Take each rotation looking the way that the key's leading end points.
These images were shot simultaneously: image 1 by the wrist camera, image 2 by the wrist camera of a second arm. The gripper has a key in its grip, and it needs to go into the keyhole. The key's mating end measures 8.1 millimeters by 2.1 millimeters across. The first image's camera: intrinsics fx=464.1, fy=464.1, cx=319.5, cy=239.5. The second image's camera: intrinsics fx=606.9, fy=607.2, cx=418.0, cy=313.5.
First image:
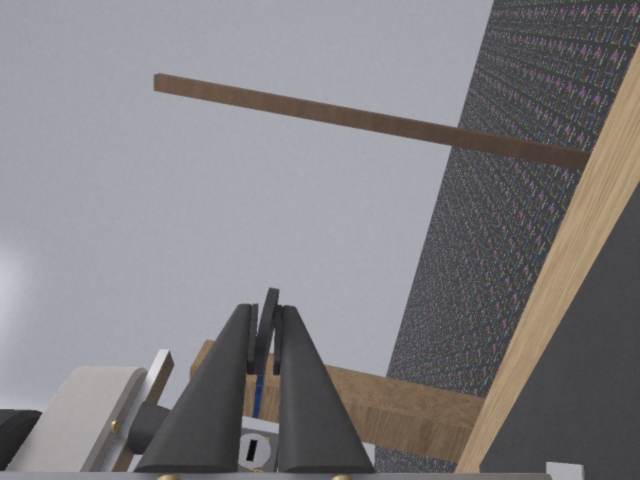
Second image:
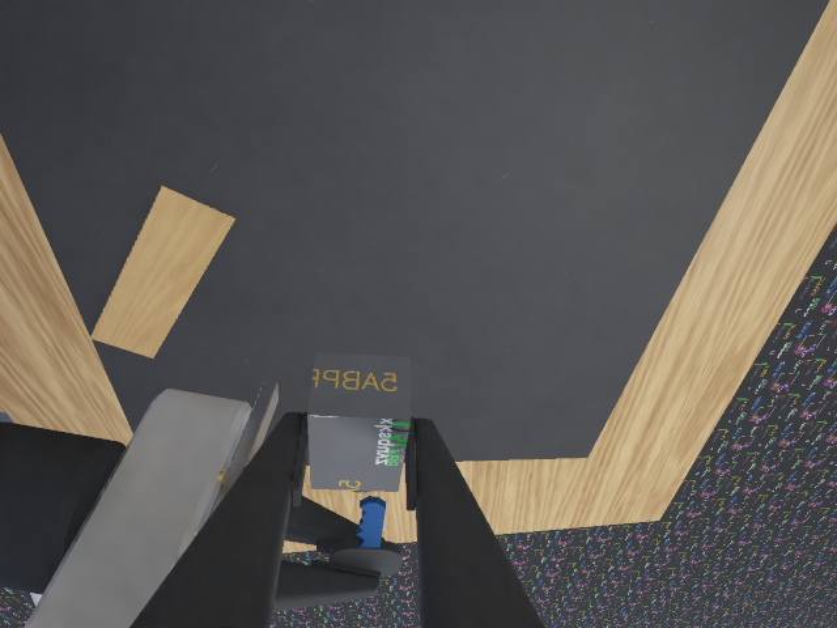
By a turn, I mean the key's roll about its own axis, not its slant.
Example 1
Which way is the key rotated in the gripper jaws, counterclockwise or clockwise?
clockwise

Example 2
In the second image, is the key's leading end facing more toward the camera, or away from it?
toward

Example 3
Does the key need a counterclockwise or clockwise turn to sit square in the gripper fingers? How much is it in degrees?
counterclockwise, 8.3 degrees
